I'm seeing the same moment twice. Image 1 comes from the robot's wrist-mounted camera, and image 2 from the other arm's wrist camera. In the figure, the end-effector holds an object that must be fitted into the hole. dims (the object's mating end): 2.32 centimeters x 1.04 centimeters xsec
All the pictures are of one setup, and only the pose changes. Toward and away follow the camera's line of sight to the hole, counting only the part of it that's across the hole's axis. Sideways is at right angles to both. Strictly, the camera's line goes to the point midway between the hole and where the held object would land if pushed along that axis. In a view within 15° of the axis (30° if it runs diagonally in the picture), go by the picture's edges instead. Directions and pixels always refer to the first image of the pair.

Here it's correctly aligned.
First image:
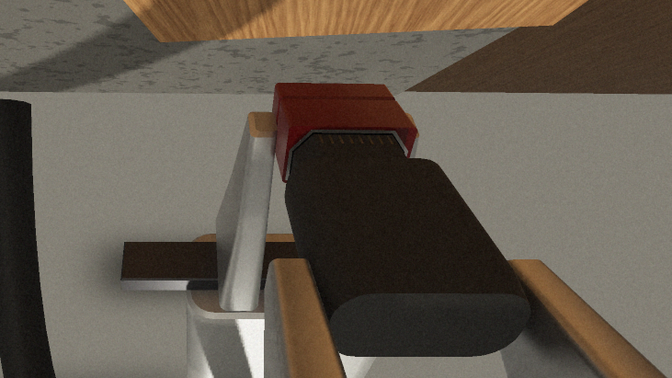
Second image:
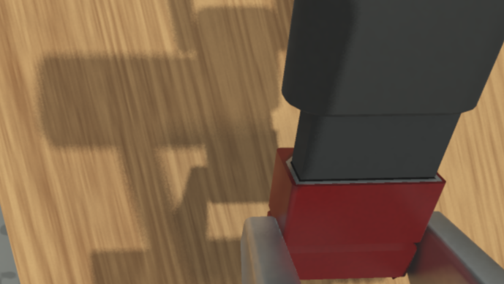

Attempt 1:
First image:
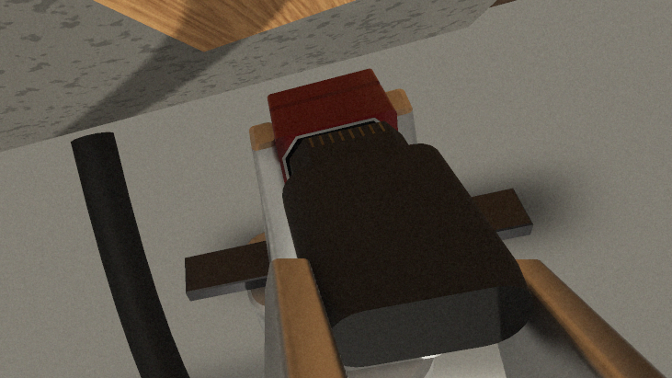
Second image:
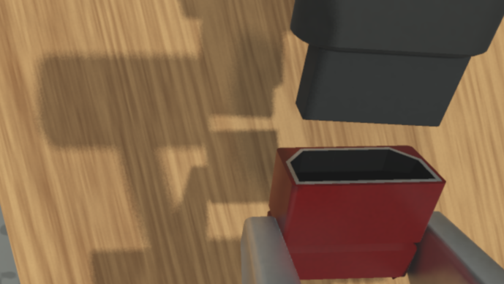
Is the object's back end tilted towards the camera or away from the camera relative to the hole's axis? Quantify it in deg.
Away, 2 degrees
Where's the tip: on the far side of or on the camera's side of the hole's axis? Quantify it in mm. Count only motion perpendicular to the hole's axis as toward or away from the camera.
Camera's side, 4.6 mm
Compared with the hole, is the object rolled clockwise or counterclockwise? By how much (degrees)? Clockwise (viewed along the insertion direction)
Clockwise, 3 degrees
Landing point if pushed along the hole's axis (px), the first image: [337, 131]
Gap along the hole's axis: 8.2 mm

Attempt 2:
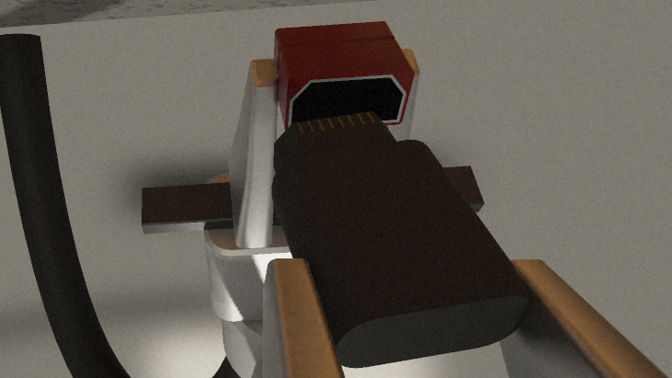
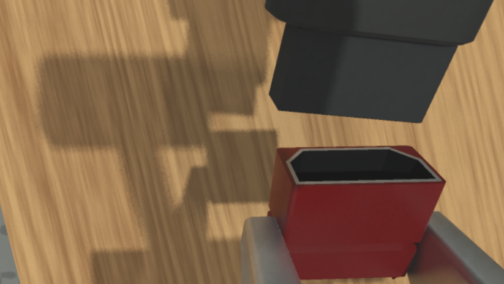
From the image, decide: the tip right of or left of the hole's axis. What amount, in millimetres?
Left, 5.7 mm
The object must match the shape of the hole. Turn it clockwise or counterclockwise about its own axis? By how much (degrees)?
Clockwise, 1 degree
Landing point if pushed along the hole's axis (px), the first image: [319, 105]
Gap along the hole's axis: 11.6 mm

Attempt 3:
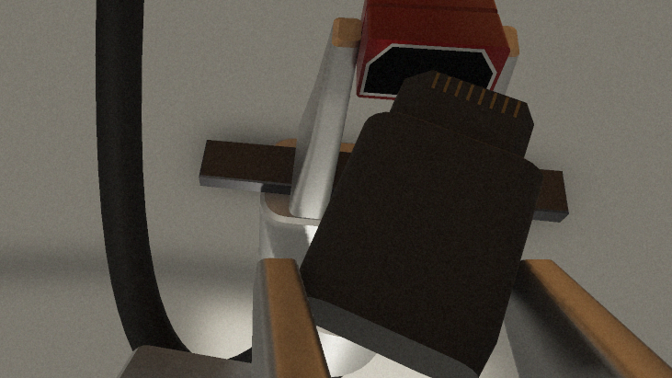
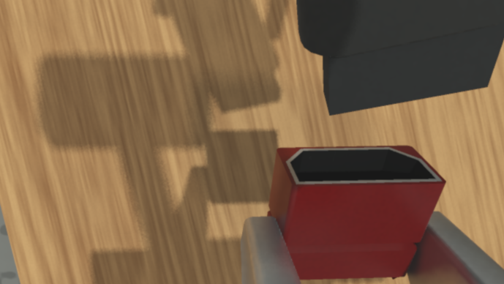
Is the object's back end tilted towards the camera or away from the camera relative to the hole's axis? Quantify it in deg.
Away, 8 degrees
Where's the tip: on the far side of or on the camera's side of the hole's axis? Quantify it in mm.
Camera's side, 1.0 mm
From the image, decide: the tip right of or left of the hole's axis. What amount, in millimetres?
Right, 5.4 mm
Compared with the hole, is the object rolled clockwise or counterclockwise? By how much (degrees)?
Clockwise, 7 degrees
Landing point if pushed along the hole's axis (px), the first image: [457, 61]
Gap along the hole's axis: 13.7 mm
